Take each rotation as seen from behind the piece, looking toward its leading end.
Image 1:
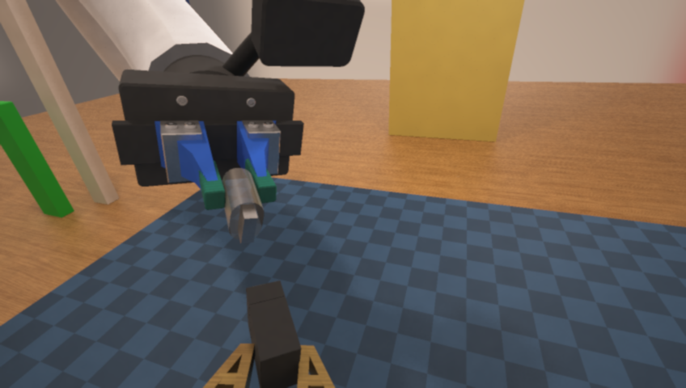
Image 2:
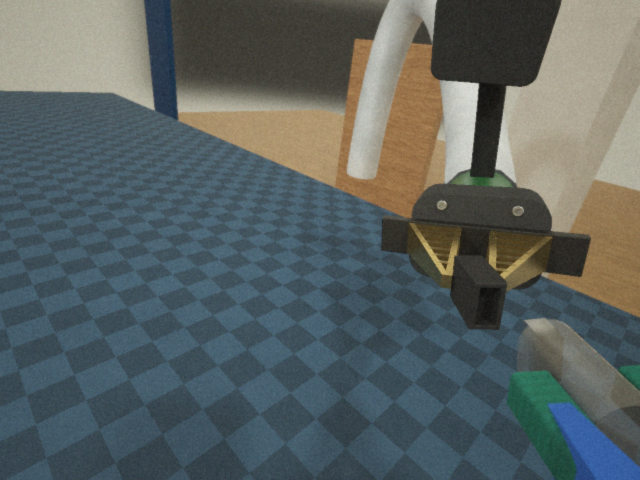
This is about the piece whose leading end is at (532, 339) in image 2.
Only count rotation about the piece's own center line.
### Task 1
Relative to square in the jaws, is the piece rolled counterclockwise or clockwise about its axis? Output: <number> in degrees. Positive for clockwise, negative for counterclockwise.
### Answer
-5.6
